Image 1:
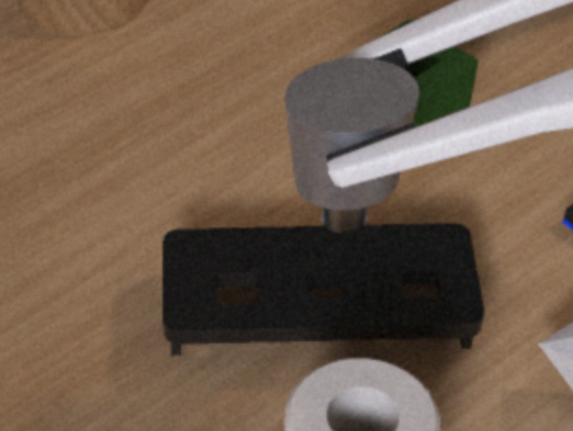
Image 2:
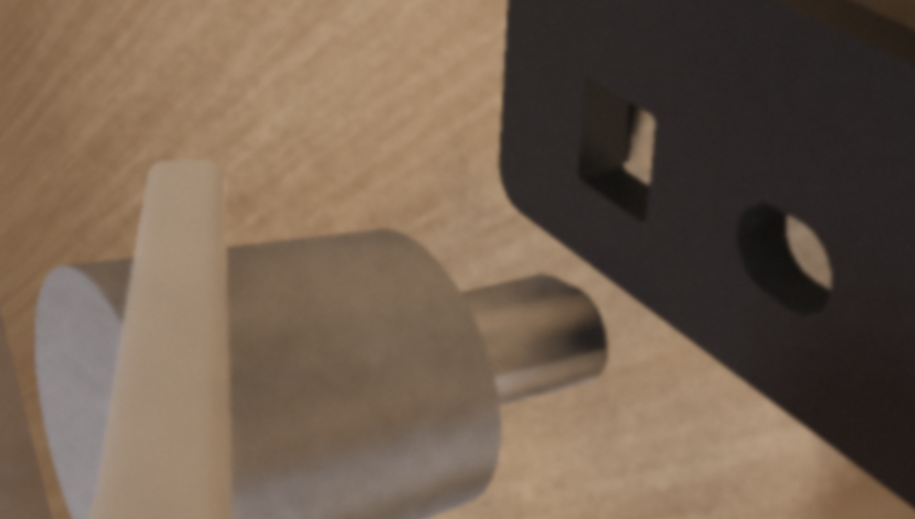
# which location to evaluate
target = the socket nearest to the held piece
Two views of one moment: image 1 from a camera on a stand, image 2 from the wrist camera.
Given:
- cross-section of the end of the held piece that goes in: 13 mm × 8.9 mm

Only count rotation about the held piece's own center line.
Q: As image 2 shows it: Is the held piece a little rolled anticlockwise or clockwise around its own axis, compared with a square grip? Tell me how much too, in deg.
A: 11° anticlockwise
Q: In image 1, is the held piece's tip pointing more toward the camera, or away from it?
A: away
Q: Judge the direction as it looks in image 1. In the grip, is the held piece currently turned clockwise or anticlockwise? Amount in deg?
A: 11° anticlockwise
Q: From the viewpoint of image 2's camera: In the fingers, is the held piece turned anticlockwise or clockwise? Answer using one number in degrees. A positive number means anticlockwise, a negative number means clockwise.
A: +11
